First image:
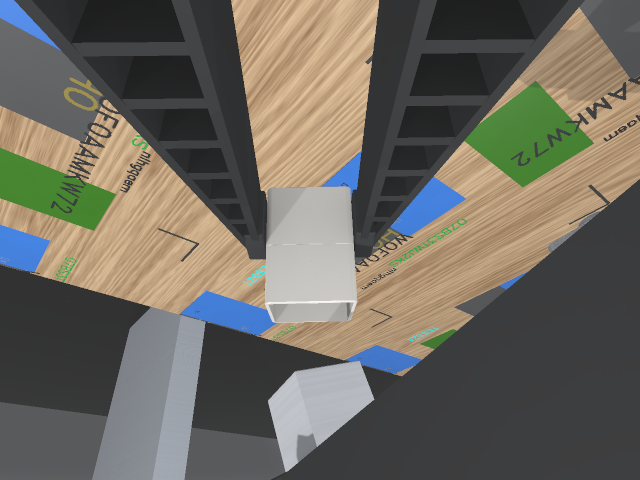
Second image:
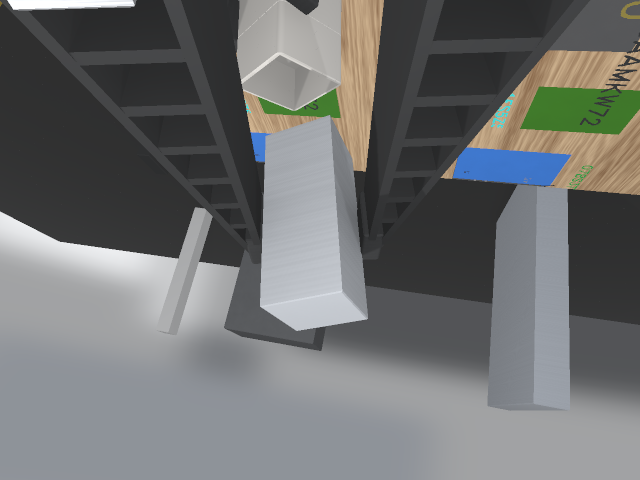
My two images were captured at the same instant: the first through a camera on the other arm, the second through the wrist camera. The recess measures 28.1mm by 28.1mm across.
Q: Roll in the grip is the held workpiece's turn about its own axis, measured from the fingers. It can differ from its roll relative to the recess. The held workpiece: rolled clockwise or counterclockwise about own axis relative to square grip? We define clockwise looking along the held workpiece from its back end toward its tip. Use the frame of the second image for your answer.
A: counterclockwise
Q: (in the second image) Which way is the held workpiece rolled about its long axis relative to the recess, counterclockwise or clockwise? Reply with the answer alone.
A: clockwise
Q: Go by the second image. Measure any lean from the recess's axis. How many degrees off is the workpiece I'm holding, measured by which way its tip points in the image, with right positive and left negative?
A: -2°
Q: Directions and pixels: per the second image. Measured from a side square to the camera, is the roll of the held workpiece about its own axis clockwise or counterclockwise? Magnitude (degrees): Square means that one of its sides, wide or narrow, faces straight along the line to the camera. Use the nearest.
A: counterclockwise, 21°
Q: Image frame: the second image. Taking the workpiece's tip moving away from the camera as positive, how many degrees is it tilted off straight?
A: 20°
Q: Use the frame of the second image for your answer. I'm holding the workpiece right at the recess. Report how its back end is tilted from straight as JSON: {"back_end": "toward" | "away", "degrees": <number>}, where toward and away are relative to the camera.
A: {"back_end": "toward", "degrees": 20}
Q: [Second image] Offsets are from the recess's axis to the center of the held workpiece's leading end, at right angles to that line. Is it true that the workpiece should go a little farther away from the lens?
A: No
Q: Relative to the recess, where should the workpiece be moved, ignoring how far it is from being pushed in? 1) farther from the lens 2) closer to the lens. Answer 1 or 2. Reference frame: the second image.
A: 2
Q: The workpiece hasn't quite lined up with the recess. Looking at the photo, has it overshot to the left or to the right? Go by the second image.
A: It has overshot to the right.
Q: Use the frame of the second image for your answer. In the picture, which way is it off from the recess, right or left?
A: right
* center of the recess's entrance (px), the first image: [311, 313]
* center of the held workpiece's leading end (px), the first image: [312, 380]
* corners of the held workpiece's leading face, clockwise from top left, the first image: [294, 370], [359, 359], [327, 387], [267, 399]
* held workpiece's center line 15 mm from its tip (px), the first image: [325, 421]
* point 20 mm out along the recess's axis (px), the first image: [312, 371]
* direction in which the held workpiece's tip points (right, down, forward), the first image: [-0.31, -0.79, 0.53]
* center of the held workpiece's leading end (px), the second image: [310, 147]
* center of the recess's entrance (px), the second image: [287, 85]
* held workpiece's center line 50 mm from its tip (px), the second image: [314, 258]
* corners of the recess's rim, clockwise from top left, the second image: [237, 87], [279, 54], [338, 84], [294, 110]
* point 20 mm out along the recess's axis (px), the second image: [286, 133]
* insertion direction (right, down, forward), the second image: [0.01, -0.98, 0.18]
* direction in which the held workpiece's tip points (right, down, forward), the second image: [-0.04, -0.87, 0.50]
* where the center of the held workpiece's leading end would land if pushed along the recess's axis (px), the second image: [311, 96]
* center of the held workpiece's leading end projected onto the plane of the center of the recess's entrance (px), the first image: [311, 320]
